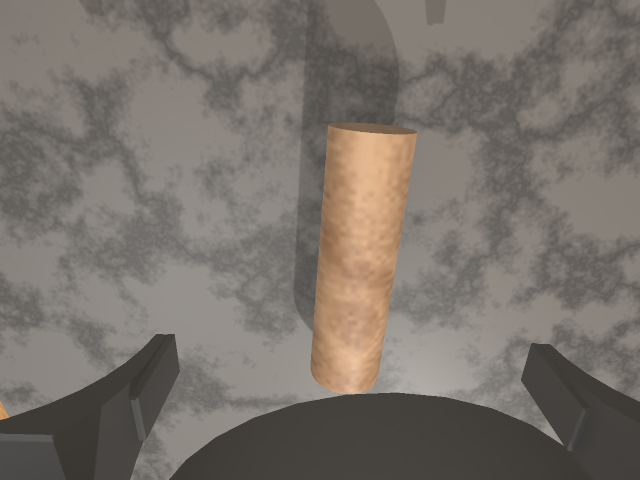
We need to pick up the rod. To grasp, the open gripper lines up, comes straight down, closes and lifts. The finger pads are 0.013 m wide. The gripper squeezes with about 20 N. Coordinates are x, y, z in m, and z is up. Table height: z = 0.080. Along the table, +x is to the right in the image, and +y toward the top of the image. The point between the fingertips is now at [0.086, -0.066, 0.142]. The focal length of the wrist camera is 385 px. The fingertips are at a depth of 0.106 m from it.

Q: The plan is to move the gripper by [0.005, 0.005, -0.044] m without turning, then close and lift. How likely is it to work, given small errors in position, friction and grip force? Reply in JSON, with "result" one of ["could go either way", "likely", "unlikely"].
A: {"result": "could go either way"}

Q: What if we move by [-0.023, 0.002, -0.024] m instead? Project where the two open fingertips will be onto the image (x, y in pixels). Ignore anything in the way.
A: [132, 298] and [421, 306]

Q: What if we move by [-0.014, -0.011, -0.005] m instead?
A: [142, 370] and [463, 378]
